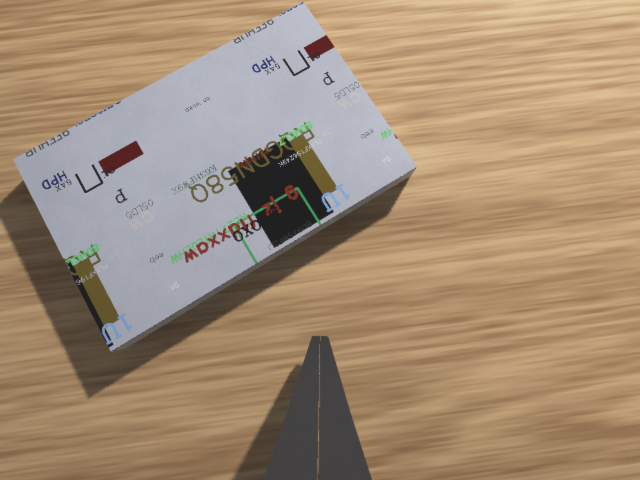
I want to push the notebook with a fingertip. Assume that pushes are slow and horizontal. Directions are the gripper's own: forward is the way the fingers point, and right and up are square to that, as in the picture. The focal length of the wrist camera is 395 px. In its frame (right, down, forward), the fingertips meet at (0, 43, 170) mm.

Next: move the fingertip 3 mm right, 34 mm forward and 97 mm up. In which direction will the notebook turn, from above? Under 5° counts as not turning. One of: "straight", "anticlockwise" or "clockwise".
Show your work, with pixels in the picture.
The push goes from (320, 340) to (330, 117).
In the picture, it goes mostly up.
The center of mass is at (218, 167).
The push's line passes right of the center of mass.
Pushing up, right of the center of mass, turns it counterclockwise.
Answer: anticlockwise
